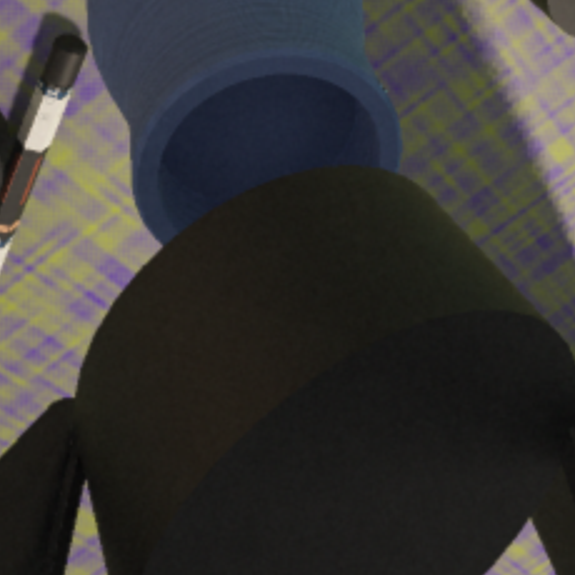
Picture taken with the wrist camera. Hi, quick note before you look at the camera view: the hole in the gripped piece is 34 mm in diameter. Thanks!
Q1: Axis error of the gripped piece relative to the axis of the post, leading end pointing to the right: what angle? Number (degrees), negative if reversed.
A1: -13
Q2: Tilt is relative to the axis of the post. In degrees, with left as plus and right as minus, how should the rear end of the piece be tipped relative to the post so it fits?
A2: +13°
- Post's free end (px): (272, 171)
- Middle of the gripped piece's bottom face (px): (282, 340)
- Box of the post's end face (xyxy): [137, 56, 398, 273]
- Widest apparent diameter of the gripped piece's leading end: 433 px
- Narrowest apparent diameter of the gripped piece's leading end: 266 px
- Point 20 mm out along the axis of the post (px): (311, 309)
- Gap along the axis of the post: 22 mm
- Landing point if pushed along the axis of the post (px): (245, 180)
